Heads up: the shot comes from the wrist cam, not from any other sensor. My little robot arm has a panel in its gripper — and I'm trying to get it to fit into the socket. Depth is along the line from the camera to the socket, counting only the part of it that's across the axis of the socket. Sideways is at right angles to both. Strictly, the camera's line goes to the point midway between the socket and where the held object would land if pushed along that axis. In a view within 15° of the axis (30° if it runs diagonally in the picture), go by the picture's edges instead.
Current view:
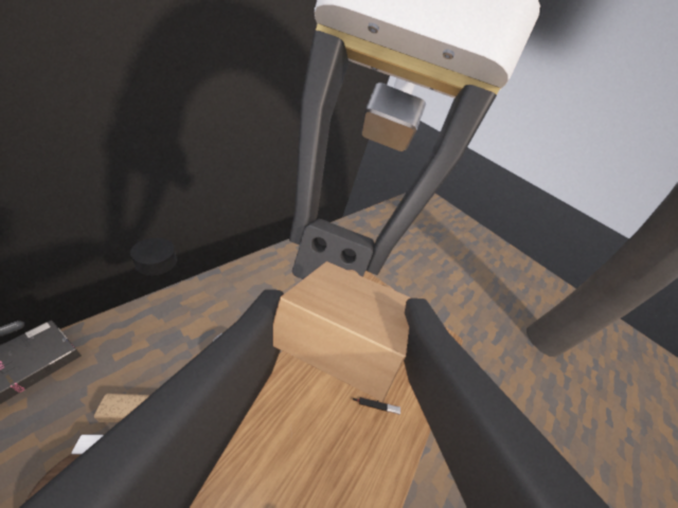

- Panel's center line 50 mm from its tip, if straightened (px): x=354, y=357
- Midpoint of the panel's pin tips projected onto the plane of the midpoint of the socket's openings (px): x=370, y=268

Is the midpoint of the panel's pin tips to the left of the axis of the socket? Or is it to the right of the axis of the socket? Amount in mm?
Right, 22.1 mm

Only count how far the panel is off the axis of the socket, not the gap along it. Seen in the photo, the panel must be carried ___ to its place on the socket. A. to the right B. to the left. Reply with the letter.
B

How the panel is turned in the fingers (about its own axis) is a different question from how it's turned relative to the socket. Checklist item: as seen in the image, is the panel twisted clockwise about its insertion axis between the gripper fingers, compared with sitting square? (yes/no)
Yes
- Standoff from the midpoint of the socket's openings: 21.1 mm
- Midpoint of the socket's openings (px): x=333, y=250

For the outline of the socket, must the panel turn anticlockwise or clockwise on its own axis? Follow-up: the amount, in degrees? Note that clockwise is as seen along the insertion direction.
Clockwise, 1.1°

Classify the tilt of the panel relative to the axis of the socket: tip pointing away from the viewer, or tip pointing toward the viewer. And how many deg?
Away, 0.8°

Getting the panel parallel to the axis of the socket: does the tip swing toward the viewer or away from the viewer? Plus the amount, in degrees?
Toward, 0.8°
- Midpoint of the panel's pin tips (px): x=368, y=285
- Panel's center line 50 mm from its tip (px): x=333, y=345

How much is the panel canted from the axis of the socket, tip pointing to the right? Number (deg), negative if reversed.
+7.9
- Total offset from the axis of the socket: 22.1 mm
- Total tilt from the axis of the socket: 7.9°
